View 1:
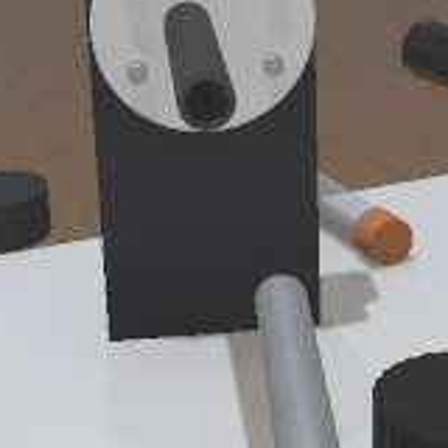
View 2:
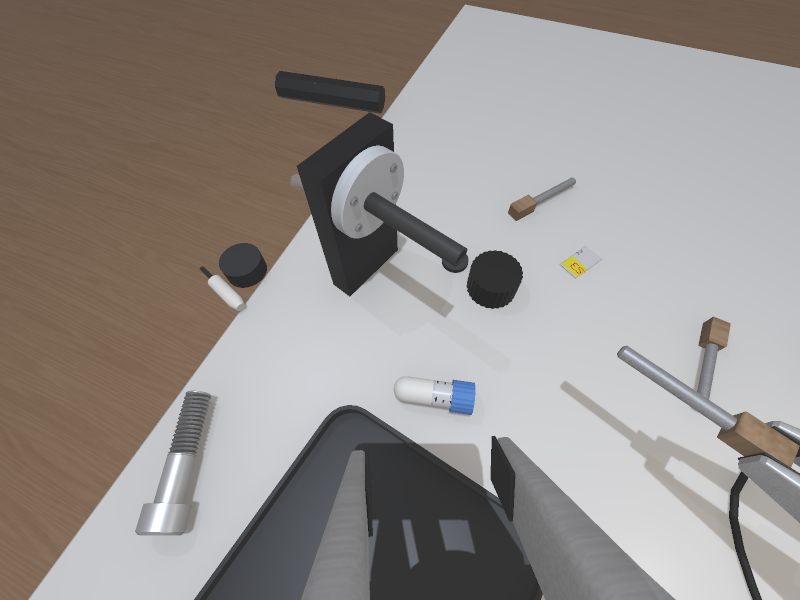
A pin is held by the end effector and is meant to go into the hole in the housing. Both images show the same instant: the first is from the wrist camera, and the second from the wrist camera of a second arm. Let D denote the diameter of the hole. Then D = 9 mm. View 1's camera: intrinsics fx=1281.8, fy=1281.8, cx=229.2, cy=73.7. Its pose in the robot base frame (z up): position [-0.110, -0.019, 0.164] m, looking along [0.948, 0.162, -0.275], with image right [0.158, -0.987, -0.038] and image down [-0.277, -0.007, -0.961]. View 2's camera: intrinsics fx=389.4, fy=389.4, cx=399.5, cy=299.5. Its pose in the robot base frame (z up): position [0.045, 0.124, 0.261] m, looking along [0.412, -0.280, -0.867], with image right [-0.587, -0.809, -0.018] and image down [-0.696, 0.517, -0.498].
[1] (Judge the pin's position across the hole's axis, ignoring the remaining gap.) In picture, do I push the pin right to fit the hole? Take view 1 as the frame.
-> No
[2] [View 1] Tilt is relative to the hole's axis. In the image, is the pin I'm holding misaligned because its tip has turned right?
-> Yes
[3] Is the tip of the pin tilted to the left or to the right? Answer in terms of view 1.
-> The tip is tilted to the right.
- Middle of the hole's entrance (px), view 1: [206, 102]
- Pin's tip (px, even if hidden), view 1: [280, 295]
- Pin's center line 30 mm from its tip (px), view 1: [301, 416]
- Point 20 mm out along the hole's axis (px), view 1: [214, 134]
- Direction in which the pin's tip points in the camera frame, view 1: [-0.04, -0.27, 0.96]
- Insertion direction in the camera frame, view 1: [-0.09, -0.27, 0.96]
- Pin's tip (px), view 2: [620, 350]
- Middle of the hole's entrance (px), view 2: [460, 257]
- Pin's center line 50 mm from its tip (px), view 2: [730, 424]
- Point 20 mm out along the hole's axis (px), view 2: [492, 277]
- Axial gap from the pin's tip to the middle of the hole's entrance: 88.4 mm
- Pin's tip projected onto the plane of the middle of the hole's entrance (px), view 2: [464, 253]
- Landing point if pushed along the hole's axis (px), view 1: [222, 101]
